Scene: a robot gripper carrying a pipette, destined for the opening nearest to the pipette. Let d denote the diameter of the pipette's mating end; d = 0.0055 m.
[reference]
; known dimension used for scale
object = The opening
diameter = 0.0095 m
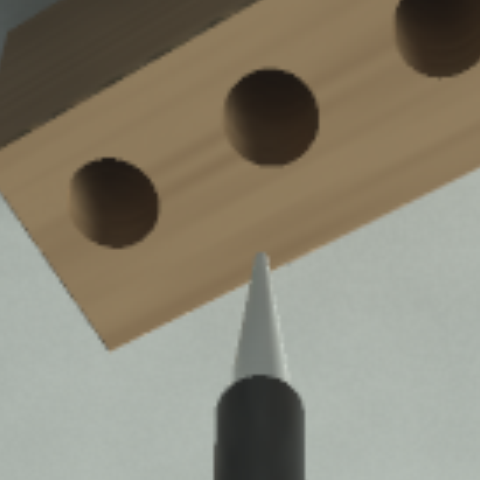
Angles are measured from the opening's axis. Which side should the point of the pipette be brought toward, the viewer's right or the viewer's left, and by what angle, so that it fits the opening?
The viewer's right, 2°

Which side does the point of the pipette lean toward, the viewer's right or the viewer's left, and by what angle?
The viewer's left, 2°
